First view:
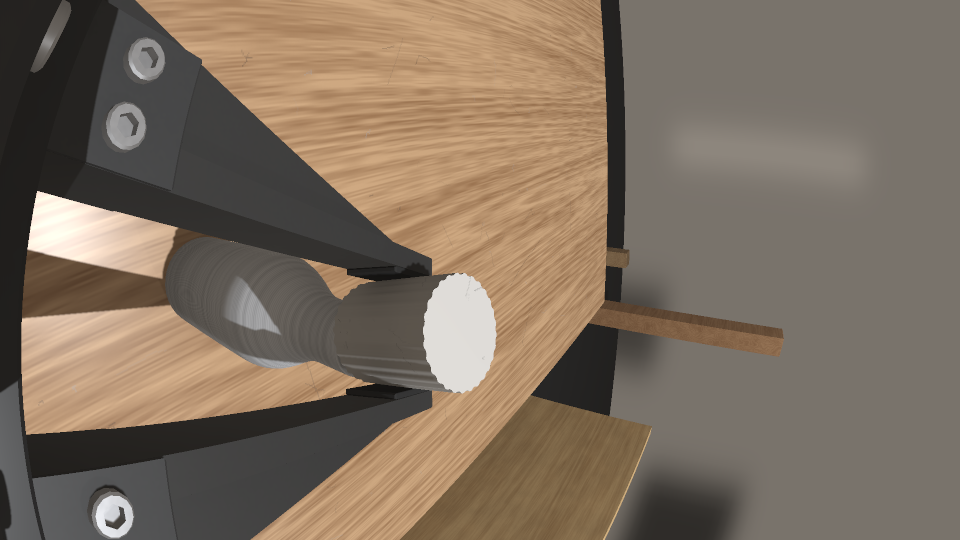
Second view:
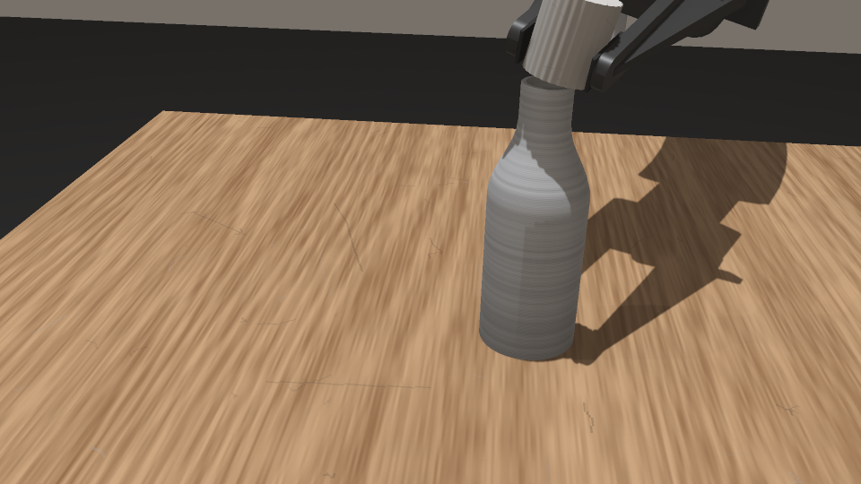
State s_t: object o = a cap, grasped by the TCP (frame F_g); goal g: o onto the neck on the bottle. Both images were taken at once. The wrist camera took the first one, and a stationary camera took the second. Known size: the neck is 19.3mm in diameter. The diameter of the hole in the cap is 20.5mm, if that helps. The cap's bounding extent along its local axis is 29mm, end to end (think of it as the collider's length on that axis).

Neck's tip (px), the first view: (363, 342)
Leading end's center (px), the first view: (373, 332)
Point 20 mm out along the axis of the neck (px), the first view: (421, 362)
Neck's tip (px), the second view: (548, 82)
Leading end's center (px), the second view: (558, 75)
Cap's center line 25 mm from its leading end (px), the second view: (581, 6)
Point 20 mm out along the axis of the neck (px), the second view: (553, 25)
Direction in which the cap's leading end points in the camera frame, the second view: [-0.24, 0.85, 0.47]
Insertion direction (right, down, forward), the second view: [-0.02, 0.89, 0.45]
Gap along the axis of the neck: 3.1 mm
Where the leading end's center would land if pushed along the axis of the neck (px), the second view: (557, 83)
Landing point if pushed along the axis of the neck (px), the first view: (365, 329)
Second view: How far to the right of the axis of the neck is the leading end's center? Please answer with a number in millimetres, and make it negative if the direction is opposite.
3.3
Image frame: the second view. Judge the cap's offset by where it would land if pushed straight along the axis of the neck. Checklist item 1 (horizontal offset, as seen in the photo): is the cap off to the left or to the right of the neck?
Right
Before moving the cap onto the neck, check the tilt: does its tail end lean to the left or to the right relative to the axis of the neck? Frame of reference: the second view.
Right
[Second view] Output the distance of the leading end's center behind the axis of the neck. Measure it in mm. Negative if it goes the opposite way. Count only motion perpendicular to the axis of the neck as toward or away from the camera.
-1.4
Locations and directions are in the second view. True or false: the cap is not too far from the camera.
True
